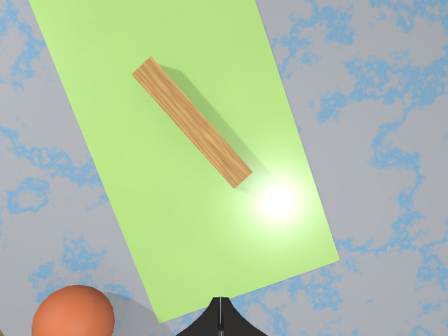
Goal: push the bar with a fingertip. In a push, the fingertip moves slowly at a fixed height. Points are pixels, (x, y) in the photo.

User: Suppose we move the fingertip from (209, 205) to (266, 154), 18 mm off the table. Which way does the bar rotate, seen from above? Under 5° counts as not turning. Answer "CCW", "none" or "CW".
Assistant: CCW
